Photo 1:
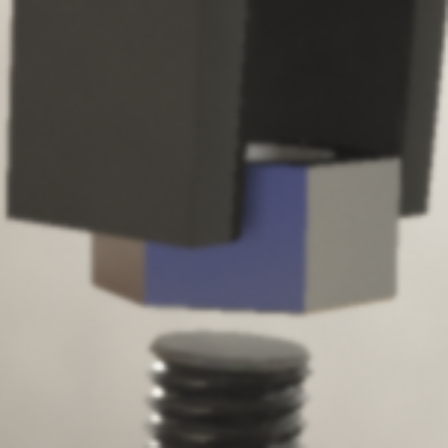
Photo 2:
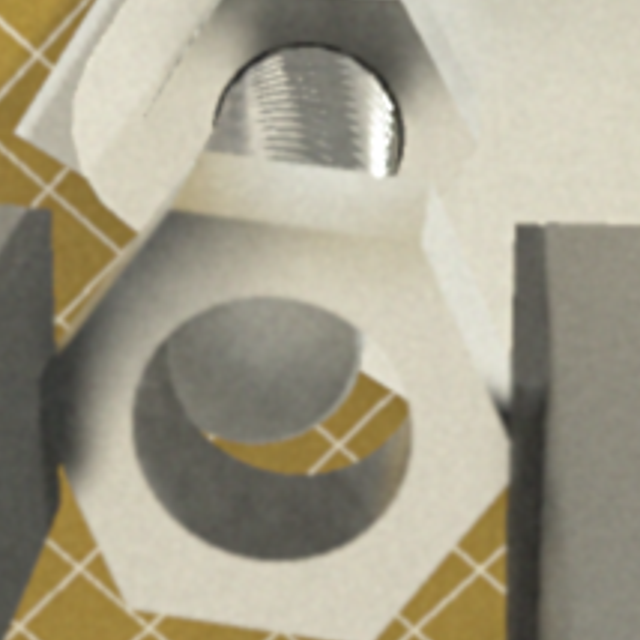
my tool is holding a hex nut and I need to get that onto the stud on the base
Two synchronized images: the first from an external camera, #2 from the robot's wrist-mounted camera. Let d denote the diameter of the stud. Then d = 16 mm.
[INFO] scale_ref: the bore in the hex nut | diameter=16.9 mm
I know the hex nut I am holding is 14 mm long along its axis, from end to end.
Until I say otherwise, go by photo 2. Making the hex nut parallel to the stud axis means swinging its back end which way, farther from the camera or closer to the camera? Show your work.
Leading end at x=294, y=353
10 mm back along its center line: x=277, y=409
If it were straight, that would be at x=279, y=416
The difference has a component of 6.6 px closer to the camera
At about 15.05 px/mm, that's 6.6 / 15.05 = 0.4 mm
Its back end leans asin(0.4 / 10) = 2° that way, so its leading end points farther from the camera
Final answer: Farther
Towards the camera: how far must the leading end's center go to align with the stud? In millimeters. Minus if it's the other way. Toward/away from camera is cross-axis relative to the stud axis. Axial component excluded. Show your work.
Photo 2: leading end at x=294, y=353, stud at x=249, y=341
Photo 1: leading end at x=243, y=292, stud at x=231, y=344
Let g be the gap along the axis, d the offset away from photo 2's camera, and s the offset to the right in photo 2
s ≈ 3.1 mm
In photo 2 it looks -0.1 mm out along the axis: 0.39 g + 0.92 d - 0.02 s = -0.1
In photo 1 it looks 5.1 mm out along the axis: 0.98 g - 0.12 d + 0.12 s = 5.1
Solving: g = 4.6 mm, d = -2.0 mm
Final answer: -2.0
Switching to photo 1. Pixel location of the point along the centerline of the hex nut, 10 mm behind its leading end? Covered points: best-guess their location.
x=245, y=189
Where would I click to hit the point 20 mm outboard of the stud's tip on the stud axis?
x=245, y=135
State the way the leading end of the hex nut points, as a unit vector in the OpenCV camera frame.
[-0.04, 0.98, 0.18]
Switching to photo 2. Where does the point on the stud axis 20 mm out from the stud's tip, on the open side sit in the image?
x=211, y=470
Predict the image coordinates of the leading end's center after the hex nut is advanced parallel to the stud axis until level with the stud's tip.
x=300, y=327
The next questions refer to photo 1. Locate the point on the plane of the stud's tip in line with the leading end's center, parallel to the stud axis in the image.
x=240, y=338
